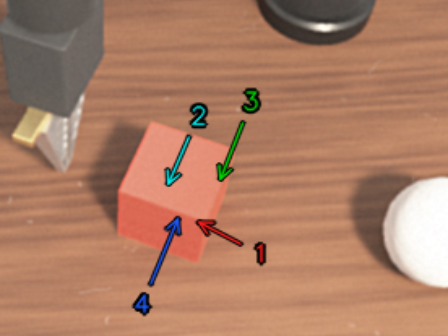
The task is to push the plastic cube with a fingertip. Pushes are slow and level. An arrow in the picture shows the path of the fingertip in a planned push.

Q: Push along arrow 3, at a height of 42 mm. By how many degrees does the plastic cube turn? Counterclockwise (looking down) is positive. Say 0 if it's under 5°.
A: -26
